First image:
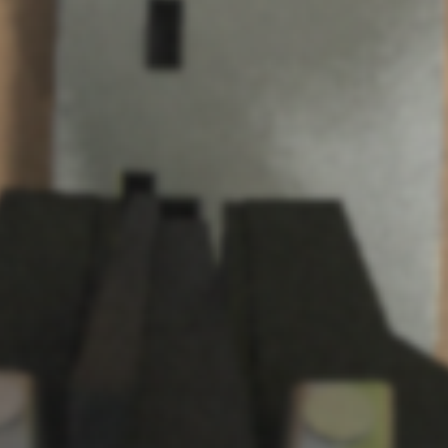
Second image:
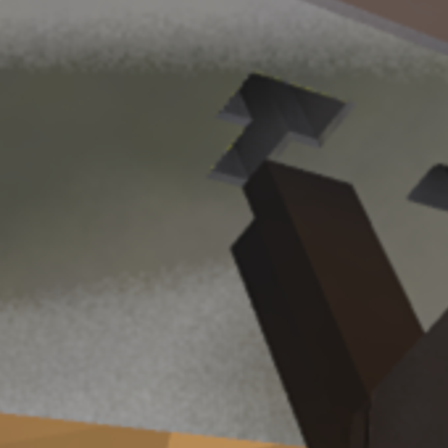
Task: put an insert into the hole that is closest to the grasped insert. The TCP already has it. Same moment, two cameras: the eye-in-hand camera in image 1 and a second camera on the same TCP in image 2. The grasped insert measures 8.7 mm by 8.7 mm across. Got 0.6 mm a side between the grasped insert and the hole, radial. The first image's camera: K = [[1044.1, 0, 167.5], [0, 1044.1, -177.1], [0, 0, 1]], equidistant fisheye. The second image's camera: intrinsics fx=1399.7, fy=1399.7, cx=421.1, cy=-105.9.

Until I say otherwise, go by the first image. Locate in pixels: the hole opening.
[160, 211]
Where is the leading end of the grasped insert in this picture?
[169, 230]
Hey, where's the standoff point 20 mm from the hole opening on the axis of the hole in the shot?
[157, 239]
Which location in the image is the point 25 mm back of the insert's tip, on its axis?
[168, 273]
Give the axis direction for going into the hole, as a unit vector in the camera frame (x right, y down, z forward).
[0.01, 0.23, 0.97]
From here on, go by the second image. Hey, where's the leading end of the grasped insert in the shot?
[274, 207]
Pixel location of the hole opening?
[267, 136]
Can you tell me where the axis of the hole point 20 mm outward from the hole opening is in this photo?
[356, 336]
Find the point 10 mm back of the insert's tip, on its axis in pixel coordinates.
[318, 311]
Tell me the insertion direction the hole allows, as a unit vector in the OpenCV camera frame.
[-0.39, -0.56, 0.73]
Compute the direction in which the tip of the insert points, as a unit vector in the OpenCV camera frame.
[-0.39, -0.56, 0.73]
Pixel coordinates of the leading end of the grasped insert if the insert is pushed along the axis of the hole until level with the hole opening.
[247, 144]
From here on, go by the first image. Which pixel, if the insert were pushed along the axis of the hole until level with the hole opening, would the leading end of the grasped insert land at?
[170, 221]
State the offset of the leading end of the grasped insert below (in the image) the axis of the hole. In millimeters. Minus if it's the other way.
1.2
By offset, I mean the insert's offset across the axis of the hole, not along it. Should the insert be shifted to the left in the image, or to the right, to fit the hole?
It should be shifted to the left.
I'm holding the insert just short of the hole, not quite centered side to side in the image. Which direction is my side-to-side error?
Rightward.
